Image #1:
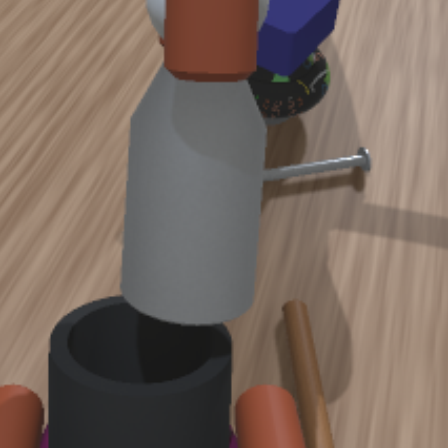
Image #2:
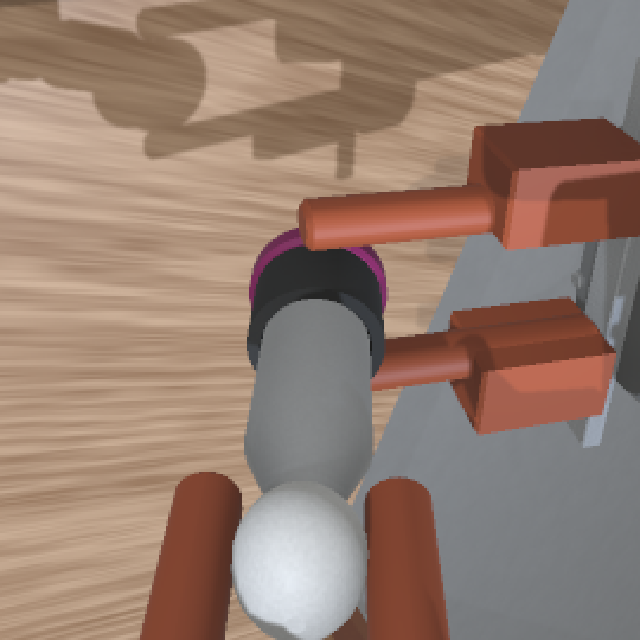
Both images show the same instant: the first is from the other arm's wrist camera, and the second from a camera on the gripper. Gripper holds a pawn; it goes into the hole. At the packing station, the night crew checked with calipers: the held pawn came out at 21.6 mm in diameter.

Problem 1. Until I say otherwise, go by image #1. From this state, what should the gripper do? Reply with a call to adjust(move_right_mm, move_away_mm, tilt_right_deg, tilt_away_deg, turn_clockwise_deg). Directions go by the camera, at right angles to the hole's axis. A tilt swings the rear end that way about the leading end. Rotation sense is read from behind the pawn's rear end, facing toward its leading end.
adjust(-7.2, -0.2, -2, -1, 0)

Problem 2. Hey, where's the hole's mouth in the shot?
(141, 338)

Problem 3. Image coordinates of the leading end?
(186, 292)

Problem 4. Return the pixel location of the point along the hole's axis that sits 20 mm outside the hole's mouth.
(143, 219)

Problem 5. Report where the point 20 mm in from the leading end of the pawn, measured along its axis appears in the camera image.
(194, 171)

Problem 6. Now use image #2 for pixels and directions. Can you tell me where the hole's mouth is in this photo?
(315, 346)

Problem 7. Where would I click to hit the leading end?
(316, 343)

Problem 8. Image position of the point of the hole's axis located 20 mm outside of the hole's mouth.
(312, 416)

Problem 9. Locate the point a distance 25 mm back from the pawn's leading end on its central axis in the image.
(309, 435)

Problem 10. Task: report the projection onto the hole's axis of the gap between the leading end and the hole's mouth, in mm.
8

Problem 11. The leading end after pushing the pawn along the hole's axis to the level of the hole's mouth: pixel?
(317, 318)

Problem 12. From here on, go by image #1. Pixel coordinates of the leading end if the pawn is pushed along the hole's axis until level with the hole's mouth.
(185, 339)
